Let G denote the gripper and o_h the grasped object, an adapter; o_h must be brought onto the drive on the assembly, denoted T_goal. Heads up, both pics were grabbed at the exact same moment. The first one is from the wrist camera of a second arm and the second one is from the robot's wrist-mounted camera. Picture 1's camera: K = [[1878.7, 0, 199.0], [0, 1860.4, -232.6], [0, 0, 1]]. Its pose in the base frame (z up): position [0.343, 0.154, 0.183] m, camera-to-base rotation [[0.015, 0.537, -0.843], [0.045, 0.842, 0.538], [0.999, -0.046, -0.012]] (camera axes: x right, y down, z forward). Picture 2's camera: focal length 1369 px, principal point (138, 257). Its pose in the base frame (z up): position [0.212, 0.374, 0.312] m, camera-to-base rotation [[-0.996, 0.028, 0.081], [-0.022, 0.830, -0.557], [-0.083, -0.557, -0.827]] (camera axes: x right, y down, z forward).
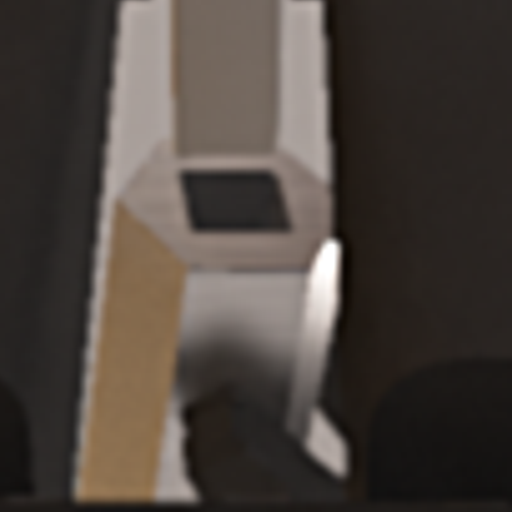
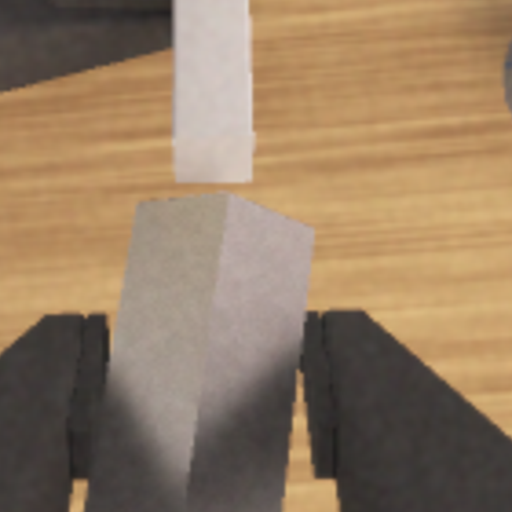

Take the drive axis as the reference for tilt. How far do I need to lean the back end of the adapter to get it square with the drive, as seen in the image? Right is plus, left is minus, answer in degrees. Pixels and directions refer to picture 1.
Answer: 7.0°
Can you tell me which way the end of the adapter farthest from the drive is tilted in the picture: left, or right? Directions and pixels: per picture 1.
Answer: Left
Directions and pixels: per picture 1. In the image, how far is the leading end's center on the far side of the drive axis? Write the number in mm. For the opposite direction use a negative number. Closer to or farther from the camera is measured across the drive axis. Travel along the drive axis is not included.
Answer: +1.0
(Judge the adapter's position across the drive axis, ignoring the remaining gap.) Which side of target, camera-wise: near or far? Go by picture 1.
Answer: Far.
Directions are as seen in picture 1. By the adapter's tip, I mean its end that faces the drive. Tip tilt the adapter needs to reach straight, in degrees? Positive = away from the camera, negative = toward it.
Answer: -8.7°
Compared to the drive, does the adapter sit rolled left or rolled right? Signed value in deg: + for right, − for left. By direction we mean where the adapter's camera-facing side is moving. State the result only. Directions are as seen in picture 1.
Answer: +5.1
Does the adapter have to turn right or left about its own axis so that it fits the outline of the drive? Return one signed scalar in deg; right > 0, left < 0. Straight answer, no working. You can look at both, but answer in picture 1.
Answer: -5.1
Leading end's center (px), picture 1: (234, 200)
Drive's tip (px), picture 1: (225, 119)
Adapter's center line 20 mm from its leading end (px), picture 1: (209, 363)
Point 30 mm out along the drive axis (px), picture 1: (225, 341)
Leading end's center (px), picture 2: (222, 234)
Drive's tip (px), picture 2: (213, 159)
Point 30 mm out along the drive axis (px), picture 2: (216, 384)
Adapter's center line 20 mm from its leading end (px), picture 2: (198, 399)
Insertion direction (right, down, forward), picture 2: [0.02, -0.85, 0.53]
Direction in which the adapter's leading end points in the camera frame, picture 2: [0.15, -0.90, 0.40]
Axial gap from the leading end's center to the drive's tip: 11.3 mm
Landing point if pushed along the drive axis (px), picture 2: (221, 155)
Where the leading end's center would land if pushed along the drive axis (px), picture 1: (235, 112)
